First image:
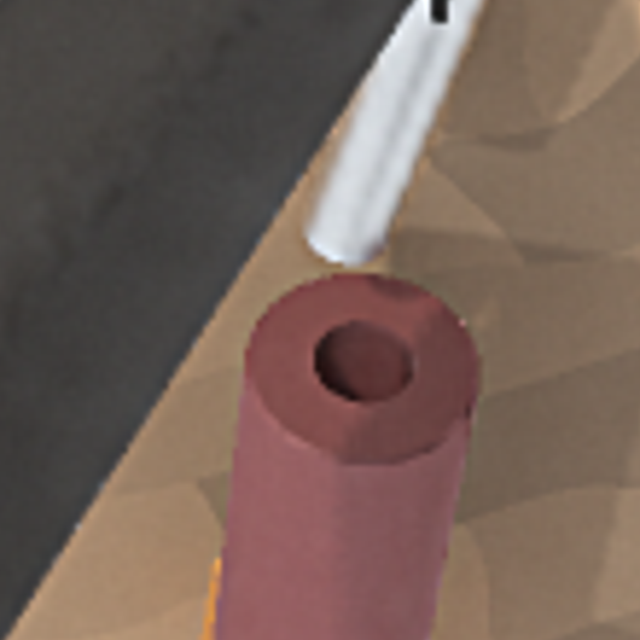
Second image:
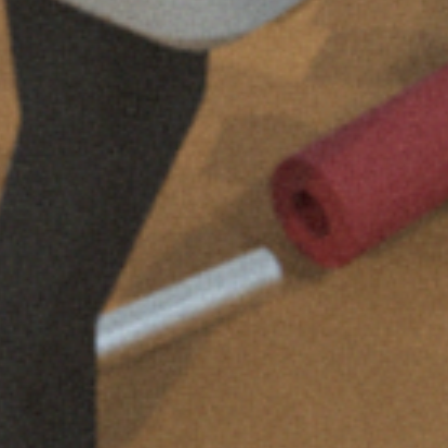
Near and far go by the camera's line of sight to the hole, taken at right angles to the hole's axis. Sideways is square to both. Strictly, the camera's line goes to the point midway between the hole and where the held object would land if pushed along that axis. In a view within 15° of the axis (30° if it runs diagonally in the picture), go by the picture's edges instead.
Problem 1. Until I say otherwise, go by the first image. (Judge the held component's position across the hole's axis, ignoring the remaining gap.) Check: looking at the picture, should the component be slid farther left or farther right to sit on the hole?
Farther right
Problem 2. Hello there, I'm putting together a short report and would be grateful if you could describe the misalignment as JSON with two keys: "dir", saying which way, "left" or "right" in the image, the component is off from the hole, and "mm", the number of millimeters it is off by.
{"dir": "left", "mm": 3}
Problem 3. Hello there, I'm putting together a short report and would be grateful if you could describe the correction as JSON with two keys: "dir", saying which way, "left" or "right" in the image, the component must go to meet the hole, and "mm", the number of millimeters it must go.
{"dir": "right", "mm": 3}
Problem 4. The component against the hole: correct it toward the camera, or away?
toward the camera
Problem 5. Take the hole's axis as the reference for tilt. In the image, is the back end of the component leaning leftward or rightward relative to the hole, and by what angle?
Rightward, 10°
